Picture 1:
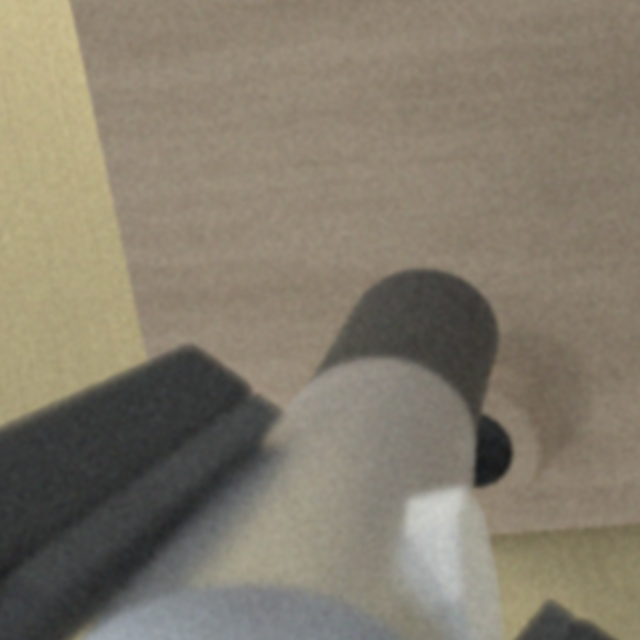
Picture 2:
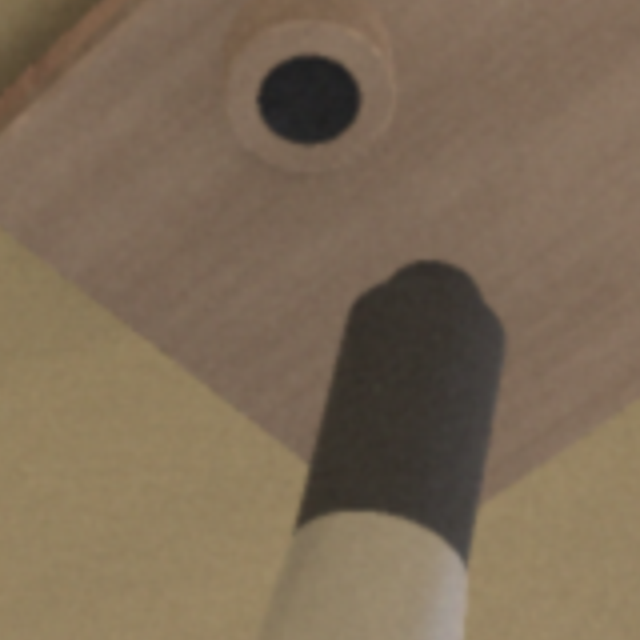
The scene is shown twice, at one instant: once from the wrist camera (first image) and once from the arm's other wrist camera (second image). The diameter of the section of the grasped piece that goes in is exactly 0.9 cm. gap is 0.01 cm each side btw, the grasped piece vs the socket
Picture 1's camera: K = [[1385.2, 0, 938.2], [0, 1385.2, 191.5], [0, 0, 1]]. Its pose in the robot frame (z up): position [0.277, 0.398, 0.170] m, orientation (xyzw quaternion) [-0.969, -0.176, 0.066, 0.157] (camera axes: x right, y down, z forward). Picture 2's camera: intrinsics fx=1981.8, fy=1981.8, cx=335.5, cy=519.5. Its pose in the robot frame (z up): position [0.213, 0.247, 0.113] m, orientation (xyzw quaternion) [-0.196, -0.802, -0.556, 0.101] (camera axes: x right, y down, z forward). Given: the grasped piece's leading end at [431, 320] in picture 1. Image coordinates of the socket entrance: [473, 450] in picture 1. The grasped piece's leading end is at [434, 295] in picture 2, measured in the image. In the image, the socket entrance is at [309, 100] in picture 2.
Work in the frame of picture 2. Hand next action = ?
Tilt the grasped piece's back end 12.9° right and 6.1° toward the camera, pivoting on its tip. Shift the grasped piece 9 mm left and 15 mm toward the camera. Then guide it straight in.
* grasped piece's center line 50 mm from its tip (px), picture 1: [335, 548]
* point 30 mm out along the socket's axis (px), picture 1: [355, 575]
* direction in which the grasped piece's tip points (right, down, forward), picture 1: [-0.22, -0.23, 0.95]
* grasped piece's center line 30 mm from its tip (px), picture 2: [379, 553]
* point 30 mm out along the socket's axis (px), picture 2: [320, 307]
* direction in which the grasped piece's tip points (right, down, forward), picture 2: [0.18, -0.76, 0.63]
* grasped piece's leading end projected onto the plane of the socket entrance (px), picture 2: [426, 233]
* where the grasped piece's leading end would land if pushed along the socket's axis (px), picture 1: [464, 295]
